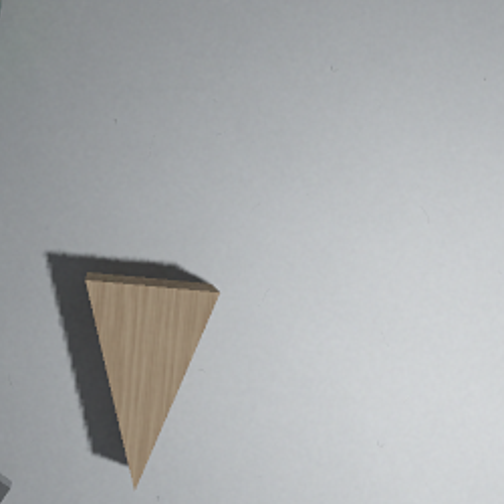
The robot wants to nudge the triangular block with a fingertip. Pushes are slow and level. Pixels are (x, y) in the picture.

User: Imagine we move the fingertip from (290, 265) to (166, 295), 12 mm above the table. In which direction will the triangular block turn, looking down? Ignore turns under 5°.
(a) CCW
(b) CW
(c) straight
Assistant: a

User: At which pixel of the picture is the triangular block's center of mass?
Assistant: (145, 347)

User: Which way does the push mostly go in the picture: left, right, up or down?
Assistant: left
